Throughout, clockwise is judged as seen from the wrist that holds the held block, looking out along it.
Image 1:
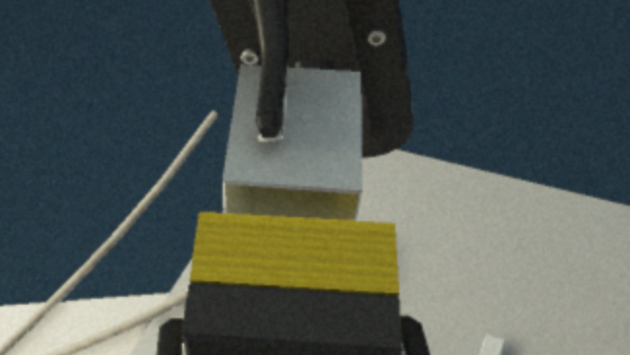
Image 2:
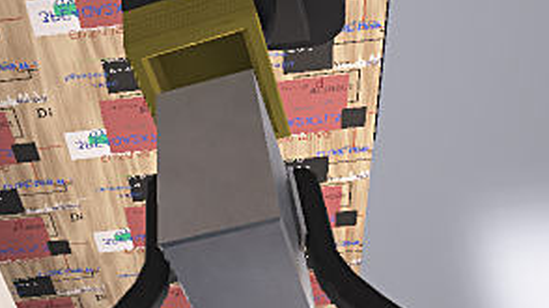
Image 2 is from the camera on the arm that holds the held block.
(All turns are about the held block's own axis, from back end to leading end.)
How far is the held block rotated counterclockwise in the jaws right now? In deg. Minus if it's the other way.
+16

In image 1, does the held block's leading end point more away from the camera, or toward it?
Toward
